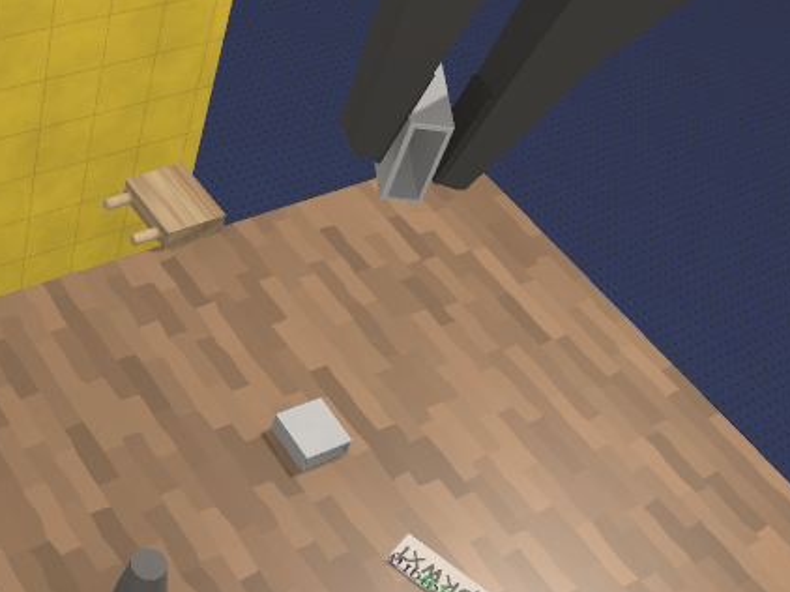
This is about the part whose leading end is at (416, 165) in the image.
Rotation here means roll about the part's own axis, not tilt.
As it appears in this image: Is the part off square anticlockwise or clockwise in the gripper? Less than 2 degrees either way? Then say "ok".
Anticlockwise

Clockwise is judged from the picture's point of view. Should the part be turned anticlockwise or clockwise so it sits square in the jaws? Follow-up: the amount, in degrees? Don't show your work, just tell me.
Clockwise, 17 degrees

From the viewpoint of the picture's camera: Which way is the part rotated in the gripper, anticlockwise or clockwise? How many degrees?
Anticlockwise, 17 degrees

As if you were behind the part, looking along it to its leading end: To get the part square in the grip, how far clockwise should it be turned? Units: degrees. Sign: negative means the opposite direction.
-17
